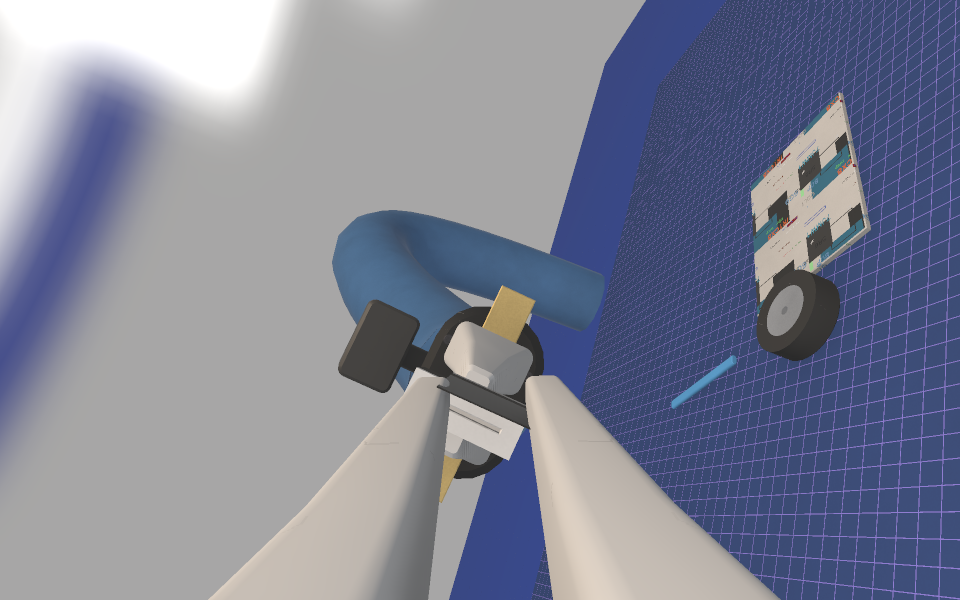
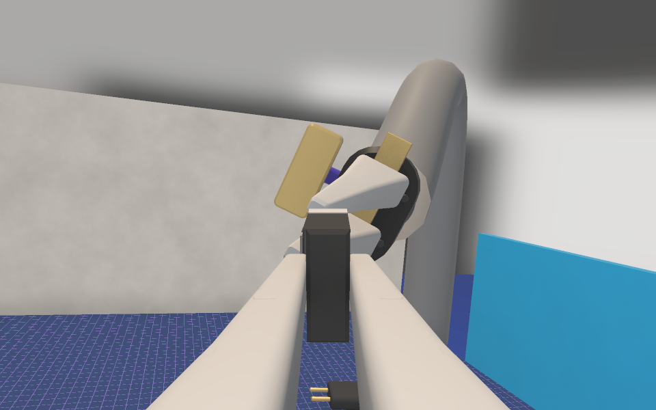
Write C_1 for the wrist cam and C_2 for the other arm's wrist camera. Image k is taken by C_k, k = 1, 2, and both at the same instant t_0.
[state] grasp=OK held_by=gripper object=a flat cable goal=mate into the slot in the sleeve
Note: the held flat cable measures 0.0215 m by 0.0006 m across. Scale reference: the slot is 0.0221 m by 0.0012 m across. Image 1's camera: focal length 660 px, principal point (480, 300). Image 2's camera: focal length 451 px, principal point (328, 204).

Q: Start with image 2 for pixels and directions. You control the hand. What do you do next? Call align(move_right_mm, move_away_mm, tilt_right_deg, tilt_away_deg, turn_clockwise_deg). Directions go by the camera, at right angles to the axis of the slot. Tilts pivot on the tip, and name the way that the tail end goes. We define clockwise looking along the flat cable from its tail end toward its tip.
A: align(8.5, -4.8, -2, 0, 1)

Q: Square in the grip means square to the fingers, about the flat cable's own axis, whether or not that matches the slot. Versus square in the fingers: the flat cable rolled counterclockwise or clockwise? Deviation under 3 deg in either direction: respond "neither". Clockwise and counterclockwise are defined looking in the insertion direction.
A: Clockwise
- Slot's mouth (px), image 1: (462, 413)
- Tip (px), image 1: (490, 390)
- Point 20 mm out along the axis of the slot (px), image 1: (459, 420)
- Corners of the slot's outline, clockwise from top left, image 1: (425, 393), (501, 429), (499, 433), (423, 397)
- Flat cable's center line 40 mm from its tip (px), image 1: (489, 405)
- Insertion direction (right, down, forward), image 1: [0.01, 0.09, 1.00]
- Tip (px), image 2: (300, 267)
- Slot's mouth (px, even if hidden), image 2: (327, 258)
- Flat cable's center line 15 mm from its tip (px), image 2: (304, 252)
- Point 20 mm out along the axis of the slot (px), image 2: (327, 239)
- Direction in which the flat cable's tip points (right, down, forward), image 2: [-0.04, 0.22, -0.97]
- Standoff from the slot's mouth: 3 mm
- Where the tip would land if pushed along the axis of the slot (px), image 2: (300, 270)
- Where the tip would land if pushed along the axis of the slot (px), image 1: (490, 389)
